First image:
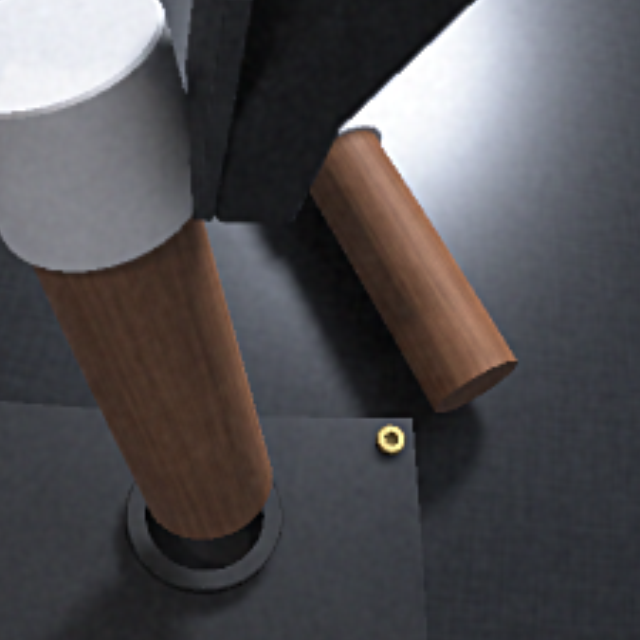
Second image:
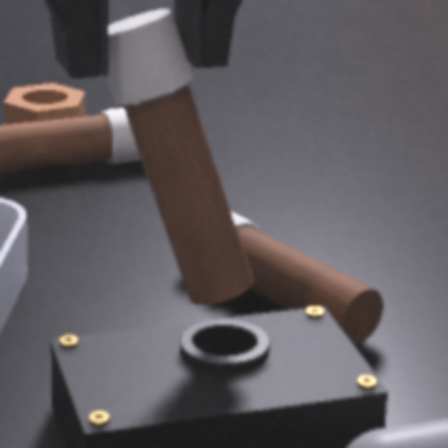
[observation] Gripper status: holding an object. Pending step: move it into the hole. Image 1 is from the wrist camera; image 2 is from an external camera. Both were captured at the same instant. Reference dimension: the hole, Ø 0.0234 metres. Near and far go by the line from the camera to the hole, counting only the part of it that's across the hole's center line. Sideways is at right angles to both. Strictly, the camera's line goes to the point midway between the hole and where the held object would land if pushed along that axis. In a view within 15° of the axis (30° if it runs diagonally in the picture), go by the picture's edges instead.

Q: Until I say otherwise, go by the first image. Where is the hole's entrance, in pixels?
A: [204, 514]
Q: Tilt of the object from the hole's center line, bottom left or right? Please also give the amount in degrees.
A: right, 19.5 deg
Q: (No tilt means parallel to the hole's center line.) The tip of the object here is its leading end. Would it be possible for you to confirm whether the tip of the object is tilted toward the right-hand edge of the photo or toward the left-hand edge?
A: It is tilted toward the right-hand edge.
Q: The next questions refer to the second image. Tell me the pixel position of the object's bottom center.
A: [221, 290]
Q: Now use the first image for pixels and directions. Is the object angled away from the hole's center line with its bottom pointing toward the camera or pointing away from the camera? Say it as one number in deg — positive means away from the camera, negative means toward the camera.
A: -6.9
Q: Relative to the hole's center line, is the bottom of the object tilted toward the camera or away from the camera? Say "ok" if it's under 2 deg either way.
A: toward
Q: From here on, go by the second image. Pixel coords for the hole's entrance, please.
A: [224, 340]
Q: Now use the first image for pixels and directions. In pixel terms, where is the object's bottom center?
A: [208, 482]
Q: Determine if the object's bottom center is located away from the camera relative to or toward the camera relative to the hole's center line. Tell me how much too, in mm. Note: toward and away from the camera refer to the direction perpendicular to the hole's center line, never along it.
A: away, 0.2 mm
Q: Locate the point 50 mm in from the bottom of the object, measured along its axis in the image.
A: [142, 308]
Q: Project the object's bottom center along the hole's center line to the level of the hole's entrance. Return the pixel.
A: [198, 510]
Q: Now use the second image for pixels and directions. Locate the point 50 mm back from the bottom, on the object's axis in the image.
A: [175, 154]
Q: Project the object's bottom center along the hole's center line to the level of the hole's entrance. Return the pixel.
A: [220, 339]
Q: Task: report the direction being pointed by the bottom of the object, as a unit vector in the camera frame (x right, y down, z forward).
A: [0.30, 0.93, 0.22]
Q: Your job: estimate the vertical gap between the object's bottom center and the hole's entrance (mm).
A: 19.0 mm
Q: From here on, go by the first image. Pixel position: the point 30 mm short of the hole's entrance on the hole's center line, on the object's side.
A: [222, 467]
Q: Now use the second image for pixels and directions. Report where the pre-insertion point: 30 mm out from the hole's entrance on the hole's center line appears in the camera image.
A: [227, 261]
